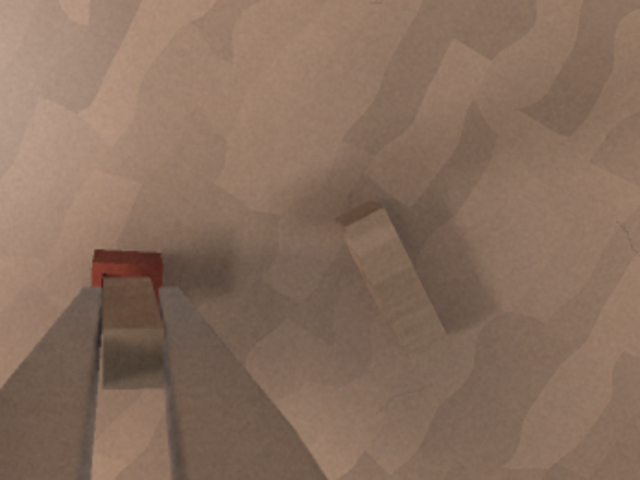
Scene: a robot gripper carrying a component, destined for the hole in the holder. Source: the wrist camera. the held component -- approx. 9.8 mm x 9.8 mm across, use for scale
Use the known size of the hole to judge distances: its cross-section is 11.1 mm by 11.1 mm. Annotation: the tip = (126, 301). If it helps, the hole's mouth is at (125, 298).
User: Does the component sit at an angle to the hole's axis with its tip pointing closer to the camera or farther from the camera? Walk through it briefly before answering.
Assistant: If it were straight, the component would be seen about 17° from end-on
It's seen about 15° from end-on
Its rear end leans 17 - 15 = 2° closer to the camera, so its tip points farther from the camera
Answer: farther

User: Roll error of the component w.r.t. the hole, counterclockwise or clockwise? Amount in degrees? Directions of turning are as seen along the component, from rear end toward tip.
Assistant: counterclockwise, 3°

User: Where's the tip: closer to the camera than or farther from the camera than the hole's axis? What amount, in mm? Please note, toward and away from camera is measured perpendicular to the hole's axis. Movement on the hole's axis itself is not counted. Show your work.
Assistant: Tip at (126, 301), hole at (125, 298)
Gap along the axis ≈ 14.0 mm
Pushed straight in, it lands at (127, 282)
Its miss has a component of 16.3 px closer to the camera
Scale that way ≈ 4.36 px/mm
Offset = 16.3 / 4.36 = 3.7 mm
Answer: closer, 3.7 mm

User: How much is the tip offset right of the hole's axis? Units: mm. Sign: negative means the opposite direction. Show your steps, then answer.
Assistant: Tip at (126, 301), hole at (125, 298)
Gap along the axis ≈ 14.0 mm
Pushed straight in, it lands at (127, 282)
Its miss has a component of 1.0 px right
Scale that way ≈ 4.45 px/mm
Offset = 1.0 / 4.45 = 0.2 mm
Answer: 0.2

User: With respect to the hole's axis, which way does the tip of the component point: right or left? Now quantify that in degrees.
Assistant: left, 2°

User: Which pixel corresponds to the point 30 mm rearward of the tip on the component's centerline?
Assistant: (131, 347)

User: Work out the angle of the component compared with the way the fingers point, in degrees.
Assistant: 11°

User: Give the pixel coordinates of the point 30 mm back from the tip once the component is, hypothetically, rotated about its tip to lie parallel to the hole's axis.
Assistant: (125, 354)

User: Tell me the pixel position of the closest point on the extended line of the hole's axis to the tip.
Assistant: (125, 318)
